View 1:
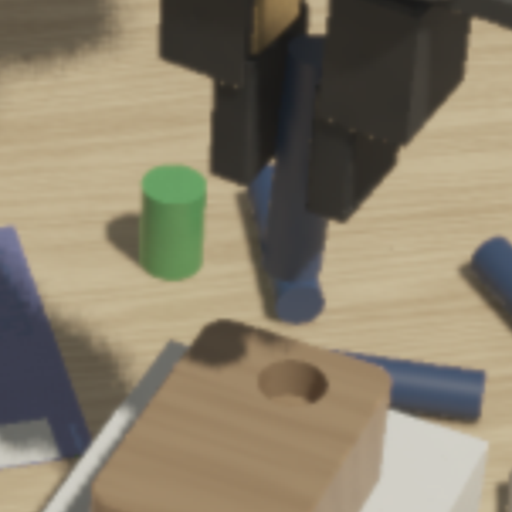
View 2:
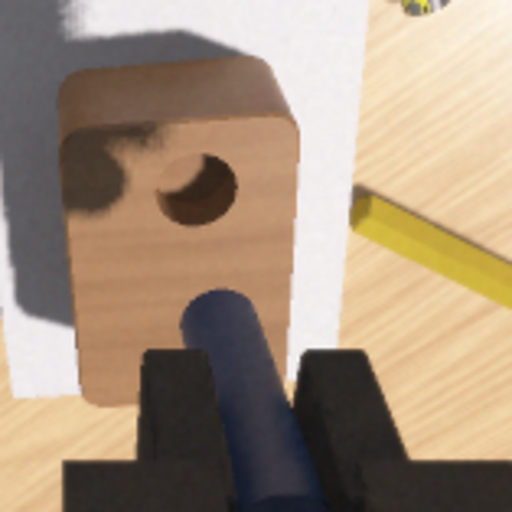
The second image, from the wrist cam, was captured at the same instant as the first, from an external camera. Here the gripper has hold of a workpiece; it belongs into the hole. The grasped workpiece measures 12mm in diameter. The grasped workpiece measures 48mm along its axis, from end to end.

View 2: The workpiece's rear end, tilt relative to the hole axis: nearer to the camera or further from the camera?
Nearer
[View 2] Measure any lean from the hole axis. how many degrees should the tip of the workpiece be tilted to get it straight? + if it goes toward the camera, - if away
+4°
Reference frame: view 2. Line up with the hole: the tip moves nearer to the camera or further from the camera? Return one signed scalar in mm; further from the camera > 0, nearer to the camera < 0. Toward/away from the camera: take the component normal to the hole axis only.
-4.8
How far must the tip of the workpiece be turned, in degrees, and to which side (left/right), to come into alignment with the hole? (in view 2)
2 degrees, right
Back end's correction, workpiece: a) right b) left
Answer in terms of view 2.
b
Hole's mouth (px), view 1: (292, 383)
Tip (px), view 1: (291, 264)
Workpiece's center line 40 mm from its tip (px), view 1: (315, 88)
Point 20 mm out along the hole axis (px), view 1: (298, 307)
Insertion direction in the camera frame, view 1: [-0.07, 0.71, 0.70]
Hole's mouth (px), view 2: (196, 190)
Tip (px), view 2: (218, 322)
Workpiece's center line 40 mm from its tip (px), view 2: (268, 488)
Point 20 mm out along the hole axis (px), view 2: (210, 248)
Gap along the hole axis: 34.3 mm
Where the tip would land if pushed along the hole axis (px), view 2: (194, 215)
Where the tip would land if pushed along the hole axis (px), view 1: (281, 396)
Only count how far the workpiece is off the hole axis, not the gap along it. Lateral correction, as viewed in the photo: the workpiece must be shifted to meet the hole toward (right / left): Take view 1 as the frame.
Right
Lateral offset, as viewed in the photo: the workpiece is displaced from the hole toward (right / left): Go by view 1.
Left
